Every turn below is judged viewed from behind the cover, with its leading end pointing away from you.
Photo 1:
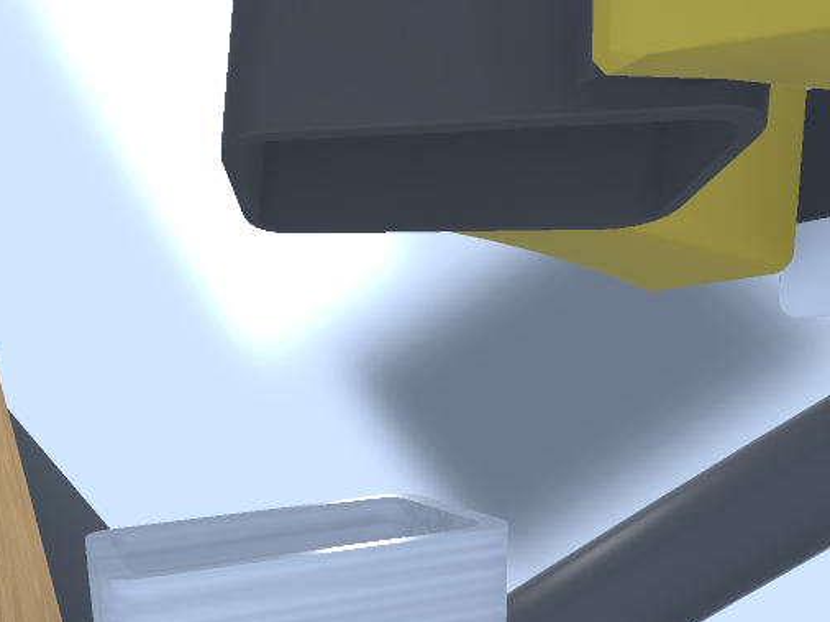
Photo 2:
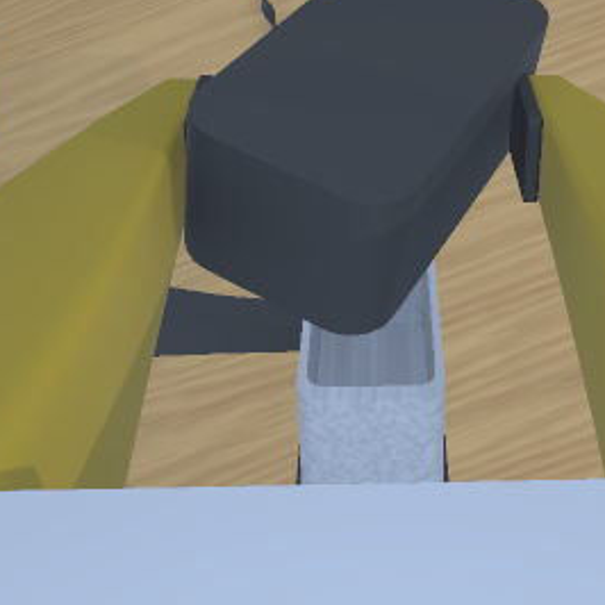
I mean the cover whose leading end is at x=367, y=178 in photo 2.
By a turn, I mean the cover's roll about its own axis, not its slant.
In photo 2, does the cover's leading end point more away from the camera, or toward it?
Away
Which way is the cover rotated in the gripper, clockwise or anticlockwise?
Clockwise
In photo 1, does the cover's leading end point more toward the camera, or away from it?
Toward
